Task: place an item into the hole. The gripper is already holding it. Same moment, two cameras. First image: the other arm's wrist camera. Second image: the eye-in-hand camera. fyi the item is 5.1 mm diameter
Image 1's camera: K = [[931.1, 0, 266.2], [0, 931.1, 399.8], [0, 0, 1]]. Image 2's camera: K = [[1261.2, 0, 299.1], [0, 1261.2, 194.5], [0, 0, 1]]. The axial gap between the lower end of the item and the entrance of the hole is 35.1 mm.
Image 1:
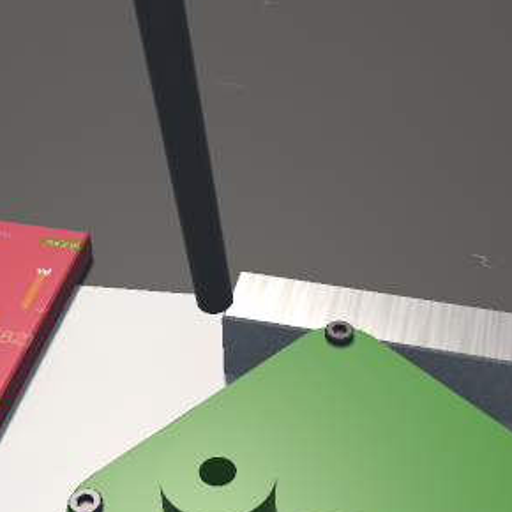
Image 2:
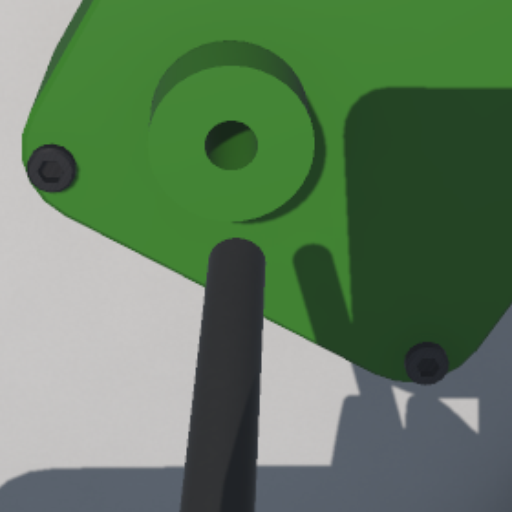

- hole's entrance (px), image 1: [217, 471]
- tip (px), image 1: [215, 300]
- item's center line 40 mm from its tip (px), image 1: [165, 34]
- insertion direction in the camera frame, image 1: [-0.01, 0.67, 0.74]
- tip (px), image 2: [237, 262]
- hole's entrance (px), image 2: [231, 145]
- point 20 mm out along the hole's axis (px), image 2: [234, 217]
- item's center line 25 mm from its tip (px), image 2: [222, 452]
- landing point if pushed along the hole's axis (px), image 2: [231, 125]
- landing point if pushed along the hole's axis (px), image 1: [222, 460]

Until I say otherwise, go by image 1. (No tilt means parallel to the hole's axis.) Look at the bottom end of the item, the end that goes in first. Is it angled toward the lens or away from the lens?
away

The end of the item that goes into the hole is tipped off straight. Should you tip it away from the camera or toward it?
toward

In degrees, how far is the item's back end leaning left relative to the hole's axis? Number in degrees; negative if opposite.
6

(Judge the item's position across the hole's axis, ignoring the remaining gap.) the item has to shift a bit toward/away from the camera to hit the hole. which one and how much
toward, 2.3 mm

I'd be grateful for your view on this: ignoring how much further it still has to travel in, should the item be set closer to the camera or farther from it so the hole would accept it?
closer

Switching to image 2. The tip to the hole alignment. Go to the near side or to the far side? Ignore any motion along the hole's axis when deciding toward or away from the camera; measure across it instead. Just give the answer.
far side

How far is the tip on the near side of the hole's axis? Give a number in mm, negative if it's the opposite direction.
2.4
